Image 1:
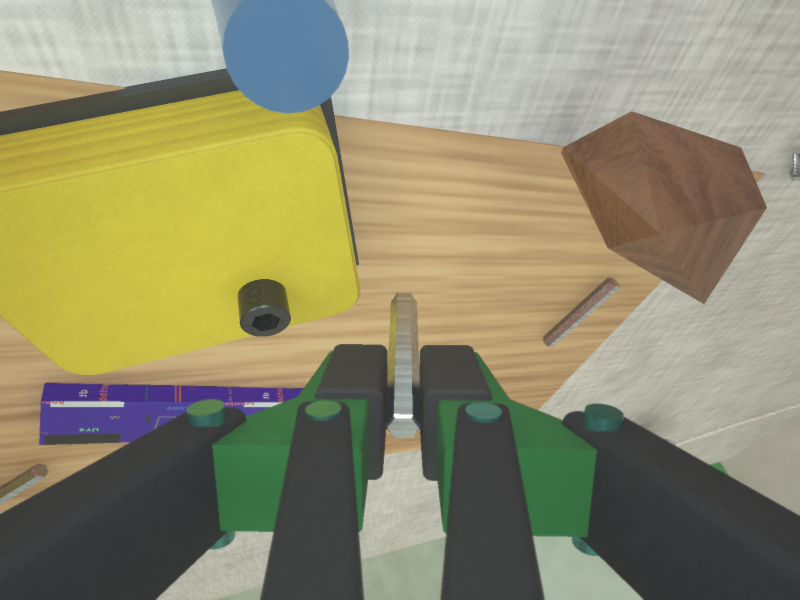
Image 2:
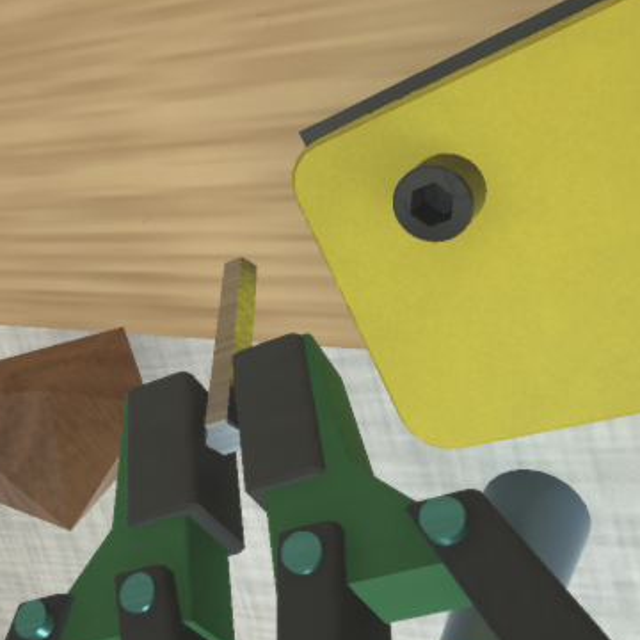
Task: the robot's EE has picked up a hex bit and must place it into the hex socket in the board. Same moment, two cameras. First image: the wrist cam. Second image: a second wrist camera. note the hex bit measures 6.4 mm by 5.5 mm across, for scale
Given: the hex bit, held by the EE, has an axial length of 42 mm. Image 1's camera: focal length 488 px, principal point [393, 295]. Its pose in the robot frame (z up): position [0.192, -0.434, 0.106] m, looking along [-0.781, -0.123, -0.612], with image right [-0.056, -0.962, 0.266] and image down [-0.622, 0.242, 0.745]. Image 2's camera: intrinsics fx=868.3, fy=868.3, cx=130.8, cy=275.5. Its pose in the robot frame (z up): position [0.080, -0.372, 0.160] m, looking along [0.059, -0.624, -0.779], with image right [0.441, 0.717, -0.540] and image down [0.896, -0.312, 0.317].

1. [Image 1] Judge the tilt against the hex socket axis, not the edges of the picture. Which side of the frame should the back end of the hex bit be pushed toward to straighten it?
Right

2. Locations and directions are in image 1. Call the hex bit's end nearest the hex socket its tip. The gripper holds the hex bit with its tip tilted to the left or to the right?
The tip is tilted to the right.

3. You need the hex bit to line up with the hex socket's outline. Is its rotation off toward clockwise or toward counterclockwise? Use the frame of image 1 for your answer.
It's off toward clockwise.

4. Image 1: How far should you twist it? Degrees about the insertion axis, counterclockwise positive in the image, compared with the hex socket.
+6

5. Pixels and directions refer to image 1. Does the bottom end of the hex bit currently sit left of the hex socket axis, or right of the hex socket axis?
Right

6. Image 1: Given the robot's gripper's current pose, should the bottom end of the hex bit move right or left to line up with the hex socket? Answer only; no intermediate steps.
Left

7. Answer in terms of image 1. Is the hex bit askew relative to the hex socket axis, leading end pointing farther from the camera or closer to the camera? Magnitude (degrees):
Farther, 21°

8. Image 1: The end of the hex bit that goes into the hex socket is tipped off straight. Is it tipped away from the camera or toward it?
away

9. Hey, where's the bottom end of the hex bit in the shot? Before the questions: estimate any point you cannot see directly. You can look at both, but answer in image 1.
[403, 301]

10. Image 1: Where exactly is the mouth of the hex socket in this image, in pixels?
[265, 322]

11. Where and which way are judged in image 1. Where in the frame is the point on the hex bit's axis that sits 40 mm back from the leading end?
[403, 419]

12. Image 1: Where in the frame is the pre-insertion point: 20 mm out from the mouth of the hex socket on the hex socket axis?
[275, 395]

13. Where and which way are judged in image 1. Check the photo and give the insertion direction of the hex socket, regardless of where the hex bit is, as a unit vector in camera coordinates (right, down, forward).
[-0.27, -0.75, 0.61]

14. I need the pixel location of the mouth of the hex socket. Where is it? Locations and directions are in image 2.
[431, 204]

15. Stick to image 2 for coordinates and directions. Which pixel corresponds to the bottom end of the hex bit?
[240, 271]

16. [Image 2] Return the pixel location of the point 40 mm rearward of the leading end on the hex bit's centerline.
[226, 429]

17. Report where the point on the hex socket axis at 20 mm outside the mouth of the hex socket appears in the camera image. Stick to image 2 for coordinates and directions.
[390, 243]

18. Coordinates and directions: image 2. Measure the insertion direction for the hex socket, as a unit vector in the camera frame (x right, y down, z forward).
[0.54, -0.32, 0.78]

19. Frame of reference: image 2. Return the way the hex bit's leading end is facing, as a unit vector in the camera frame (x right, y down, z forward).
[0.15, -0.52, 0.84]

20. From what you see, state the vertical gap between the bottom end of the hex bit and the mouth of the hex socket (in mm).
2.7 mm

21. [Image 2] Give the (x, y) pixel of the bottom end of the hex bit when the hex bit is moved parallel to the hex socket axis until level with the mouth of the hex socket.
[247, 266]

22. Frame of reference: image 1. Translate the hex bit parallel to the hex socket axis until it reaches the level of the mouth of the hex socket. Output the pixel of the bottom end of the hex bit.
[400, 292]
